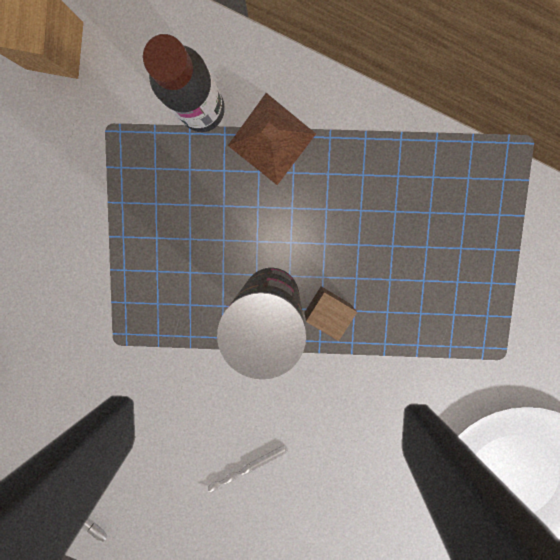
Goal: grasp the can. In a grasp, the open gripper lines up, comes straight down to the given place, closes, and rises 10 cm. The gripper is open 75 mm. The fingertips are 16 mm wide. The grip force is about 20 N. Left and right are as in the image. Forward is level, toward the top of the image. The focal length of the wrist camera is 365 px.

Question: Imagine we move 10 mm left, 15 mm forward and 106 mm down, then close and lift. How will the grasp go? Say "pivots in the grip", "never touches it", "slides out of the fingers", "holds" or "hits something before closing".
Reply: never touches it

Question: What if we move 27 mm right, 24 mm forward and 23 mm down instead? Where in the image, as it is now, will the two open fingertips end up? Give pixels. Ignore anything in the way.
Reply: (238, 318) and (466, 323)

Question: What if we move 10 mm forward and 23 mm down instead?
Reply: (161, 357) and (382, 362)
